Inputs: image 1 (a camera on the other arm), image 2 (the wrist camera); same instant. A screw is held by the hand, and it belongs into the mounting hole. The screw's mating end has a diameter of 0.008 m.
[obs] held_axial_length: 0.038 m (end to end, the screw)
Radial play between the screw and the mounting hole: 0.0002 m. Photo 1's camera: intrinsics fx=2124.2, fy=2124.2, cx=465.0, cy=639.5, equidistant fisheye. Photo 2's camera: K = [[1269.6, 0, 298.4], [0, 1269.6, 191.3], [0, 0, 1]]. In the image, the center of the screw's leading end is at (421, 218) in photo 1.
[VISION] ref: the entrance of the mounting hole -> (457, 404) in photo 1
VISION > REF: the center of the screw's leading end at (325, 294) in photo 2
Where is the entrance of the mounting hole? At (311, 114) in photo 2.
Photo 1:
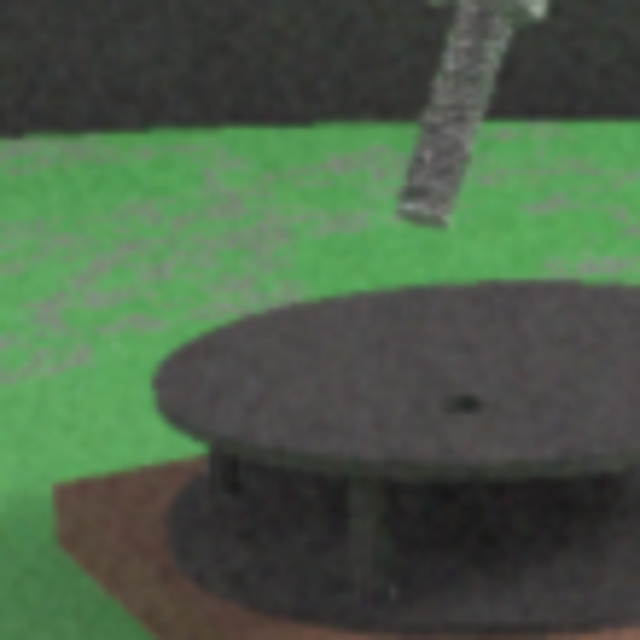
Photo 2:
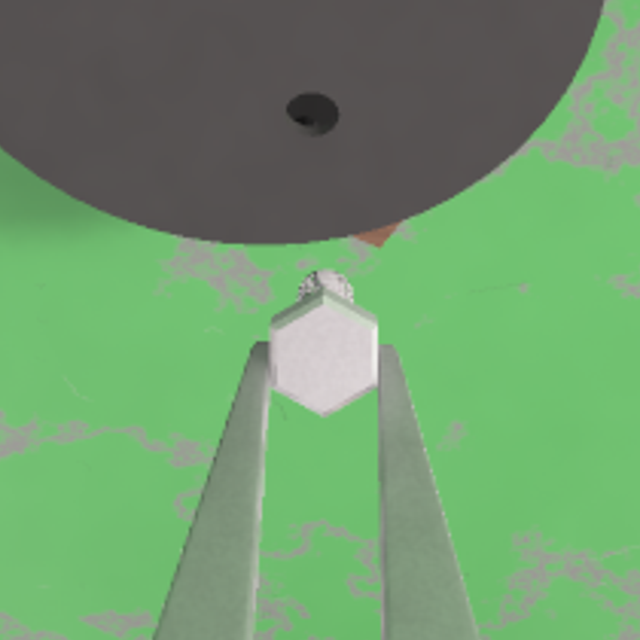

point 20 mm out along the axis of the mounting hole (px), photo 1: (452, 264)
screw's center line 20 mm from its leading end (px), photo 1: (464, 82)
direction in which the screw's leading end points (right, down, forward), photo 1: [-0.28, 0.95, -0.10]
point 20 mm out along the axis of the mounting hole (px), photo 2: (308, 197)
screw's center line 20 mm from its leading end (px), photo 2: (324, 324)
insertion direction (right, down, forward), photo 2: [0.03, -0.64, 0.77]
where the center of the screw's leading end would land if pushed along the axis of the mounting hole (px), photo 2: (328, 169)
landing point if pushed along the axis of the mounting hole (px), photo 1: (429, 427)
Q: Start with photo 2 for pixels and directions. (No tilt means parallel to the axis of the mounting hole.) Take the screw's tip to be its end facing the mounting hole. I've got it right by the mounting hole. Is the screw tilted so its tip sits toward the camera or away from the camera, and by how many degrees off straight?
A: Tip away from the camera, 34°
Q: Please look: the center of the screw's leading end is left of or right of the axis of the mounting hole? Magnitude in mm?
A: 3 mm right
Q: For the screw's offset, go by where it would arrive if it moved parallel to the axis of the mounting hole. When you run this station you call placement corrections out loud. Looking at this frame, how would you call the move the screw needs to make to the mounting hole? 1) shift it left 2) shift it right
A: 1
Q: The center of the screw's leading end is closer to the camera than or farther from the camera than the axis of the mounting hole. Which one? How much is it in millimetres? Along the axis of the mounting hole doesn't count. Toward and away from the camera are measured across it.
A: 11 mm farther
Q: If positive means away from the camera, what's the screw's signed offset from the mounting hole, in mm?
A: +11 mm
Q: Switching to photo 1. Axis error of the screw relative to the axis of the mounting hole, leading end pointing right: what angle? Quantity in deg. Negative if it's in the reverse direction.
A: -19
